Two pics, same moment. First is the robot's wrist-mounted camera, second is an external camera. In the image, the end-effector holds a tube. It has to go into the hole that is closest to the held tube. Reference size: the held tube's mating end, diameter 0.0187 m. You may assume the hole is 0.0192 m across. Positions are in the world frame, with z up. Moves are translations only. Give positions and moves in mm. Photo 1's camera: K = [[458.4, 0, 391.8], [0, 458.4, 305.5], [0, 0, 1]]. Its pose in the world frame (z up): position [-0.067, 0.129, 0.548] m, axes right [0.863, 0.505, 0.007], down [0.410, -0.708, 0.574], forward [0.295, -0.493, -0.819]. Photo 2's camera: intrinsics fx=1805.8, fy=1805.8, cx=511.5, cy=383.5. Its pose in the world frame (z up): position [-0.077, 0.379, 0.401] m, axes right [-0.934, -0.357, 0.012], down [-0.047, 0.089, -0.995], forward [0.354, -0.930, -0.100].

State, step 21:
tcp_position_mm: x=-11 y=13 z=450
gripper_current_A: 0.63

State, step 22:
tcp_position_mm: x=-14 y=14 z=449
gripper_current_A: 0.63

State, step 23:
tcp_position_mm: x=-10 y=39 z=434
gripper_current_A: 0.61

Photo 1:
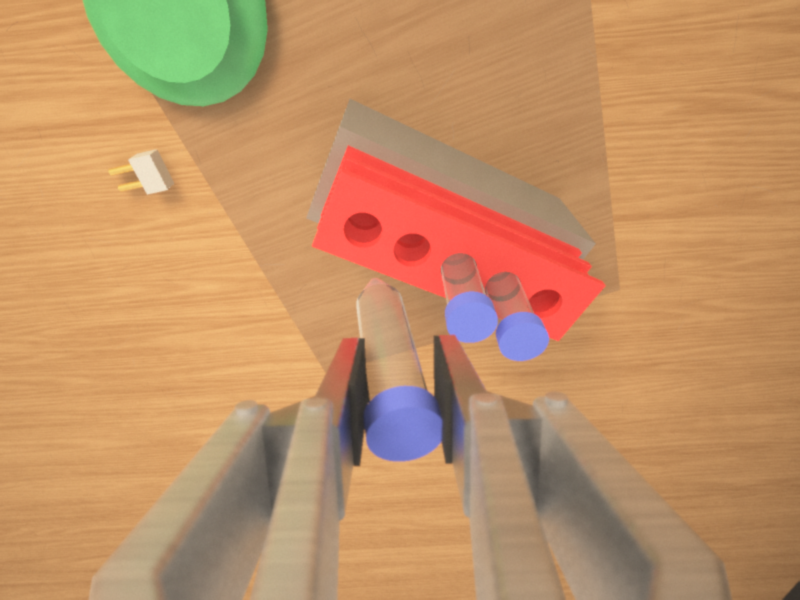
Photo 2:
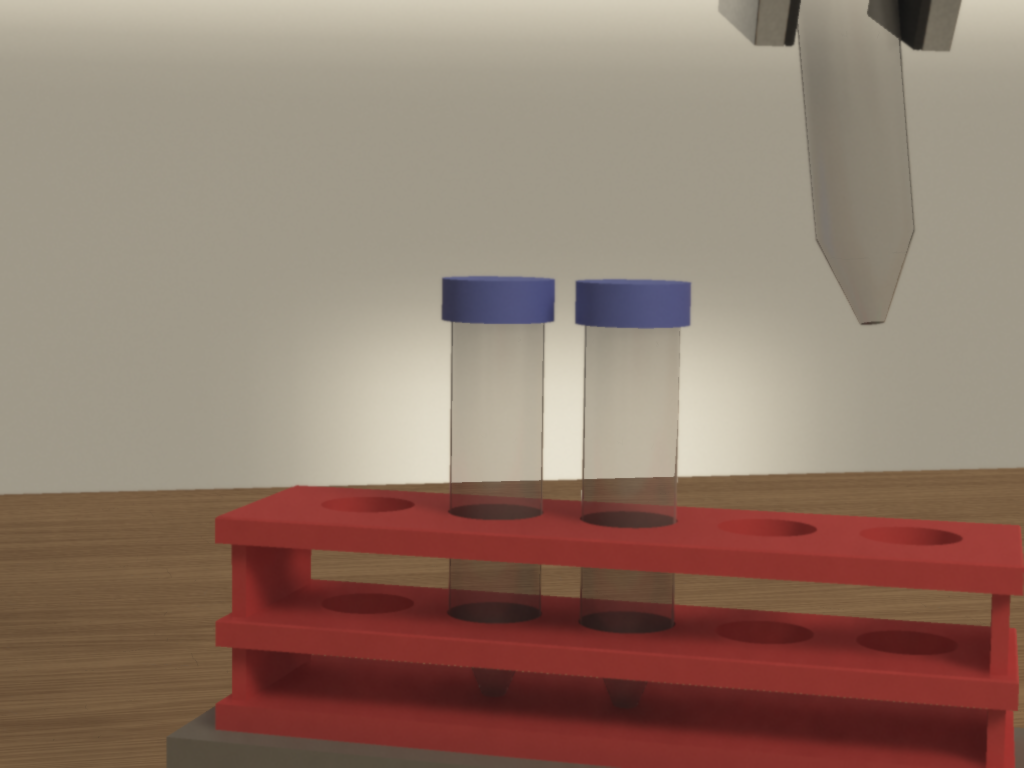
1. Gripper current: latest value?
0.61 A
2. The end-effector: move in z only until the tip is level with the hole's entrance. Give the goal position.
x=-10 y=39 z=394
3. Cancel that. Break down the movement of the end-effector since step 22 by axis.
x=4 y=25 z=-15
